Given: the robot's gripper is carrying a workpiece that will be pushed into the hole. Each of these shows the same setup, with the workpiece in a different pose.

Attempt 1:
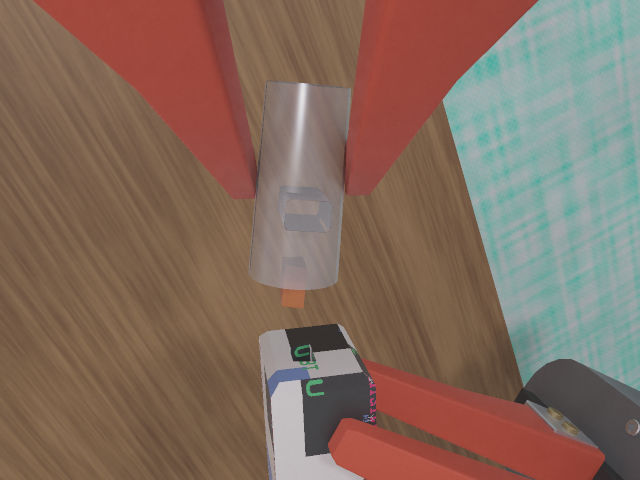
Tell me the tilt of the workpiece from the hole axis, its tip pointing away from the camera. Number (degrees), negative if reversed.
-1
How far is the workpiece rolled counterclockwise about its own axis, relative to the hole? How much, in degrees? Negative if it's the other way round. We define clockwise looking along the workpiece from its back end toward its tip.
-2
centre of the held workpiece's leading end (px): [291, 301]
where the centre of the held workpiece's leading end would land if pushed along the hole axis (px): [293, 349]
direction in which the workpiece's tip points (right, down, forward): [-0.09, 0.97, 0.24]

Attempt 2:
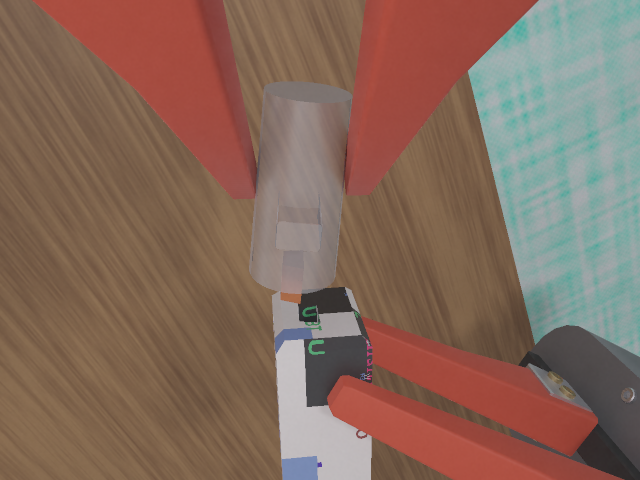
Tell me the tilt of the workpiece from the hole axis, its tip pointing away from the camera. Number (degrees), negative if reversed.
7
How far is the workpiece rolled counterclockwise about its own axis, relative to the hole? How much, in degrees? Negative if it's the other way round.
-4
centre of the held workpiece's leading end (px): [290, 293]
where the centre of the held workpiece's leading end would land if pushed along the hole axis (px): [291, 322]
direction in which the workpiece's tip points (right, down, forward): [-0.10, 0.89, 0.45]

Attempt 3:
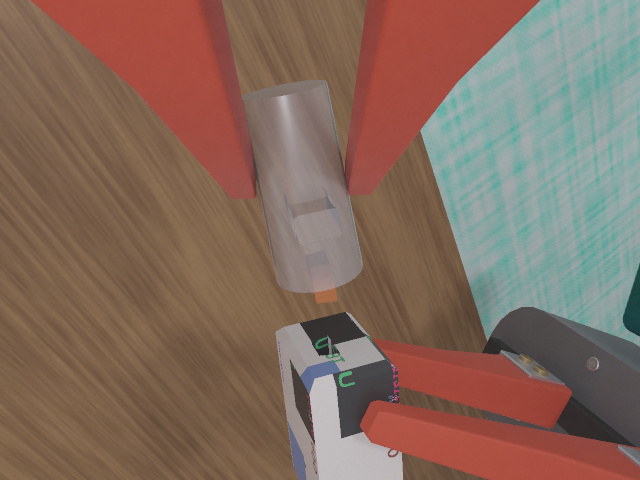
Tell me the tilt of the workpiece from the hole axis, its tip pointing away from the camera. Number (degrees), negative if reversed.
1
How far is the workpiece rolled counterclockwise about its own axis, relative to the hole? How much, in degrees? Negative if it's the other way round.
-9
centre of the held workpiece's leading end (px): [324, 295]
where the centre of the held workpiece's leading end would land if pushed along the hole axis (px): [330, 355]
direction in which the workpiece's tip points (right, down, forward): [0.18, 0.91, 0.38]

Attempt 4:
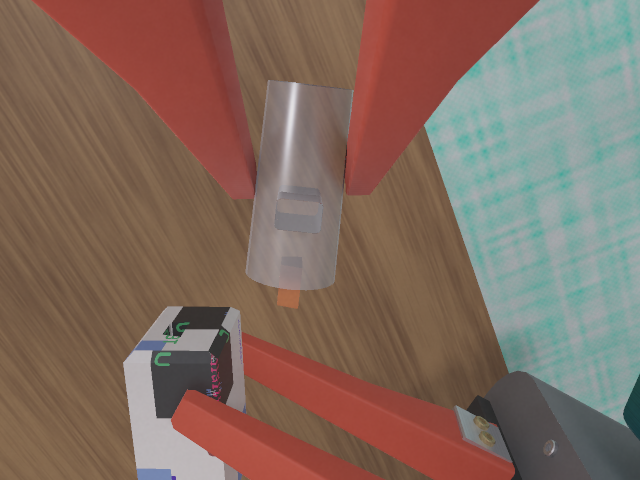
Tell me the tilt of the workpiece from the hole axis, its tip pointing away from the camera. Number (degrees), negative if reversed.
-1
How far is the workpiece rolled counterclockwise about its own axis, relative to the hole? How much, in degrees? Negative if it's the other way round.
5
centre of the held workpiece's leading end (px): [287, 301]
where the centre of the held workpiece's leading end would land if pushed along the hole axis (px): [289, 352]
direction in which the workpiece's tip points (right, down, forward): [-0.11, 0.96, 0.24]

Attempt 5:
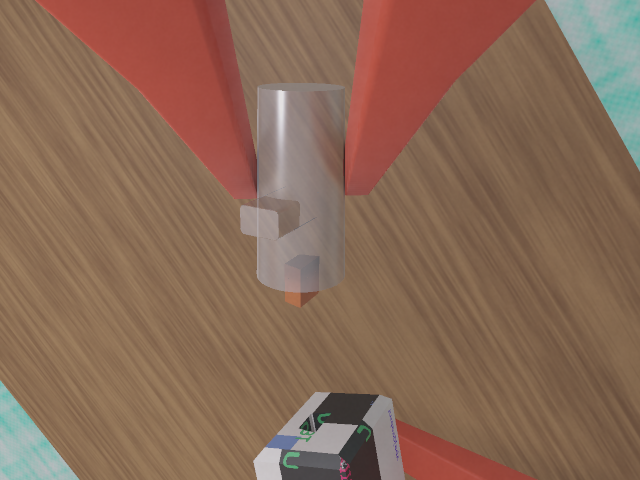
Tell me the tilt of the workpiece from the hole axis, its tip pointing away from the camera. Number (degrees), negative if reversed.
11
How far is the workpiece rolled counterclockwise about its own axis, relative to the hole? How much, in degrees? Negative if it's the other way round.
-3
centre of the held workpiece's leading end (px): [300, 298]
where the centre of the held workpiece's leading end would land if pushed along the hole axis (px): [322, 411]
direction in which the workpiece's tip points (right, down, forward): [-0.01, 0.94, 0.34]
